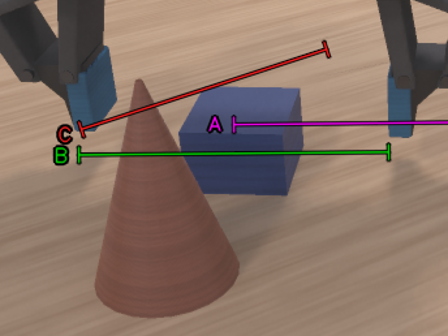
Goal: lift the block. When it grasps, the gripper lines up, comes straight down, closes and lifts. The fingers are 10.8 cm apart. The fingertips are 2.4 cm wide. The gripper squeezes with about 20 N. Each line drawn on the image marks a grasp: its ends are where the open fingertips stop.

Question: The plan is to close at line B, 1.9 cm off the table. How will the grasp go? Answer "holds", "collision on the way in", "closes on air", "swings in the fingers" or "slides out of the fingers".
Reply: holds
